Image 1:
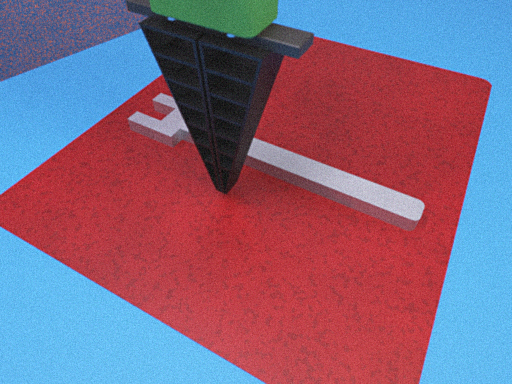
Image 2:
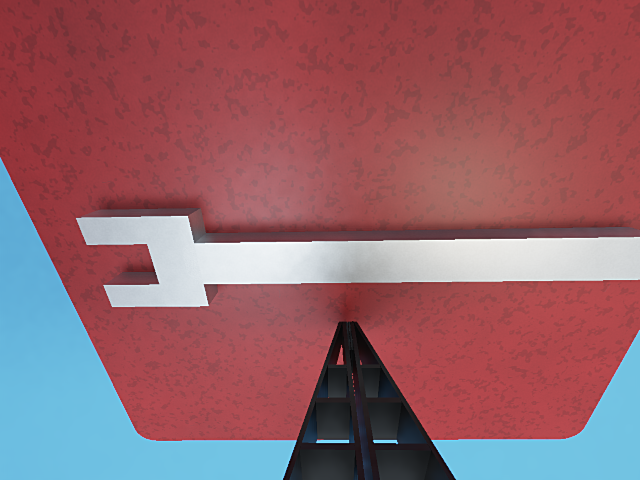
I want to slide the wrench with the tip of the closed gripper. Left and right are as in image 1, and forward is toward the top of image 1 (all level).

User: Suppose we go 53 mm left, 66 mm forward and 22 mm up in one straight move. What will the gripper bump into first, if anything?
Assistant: Nothing
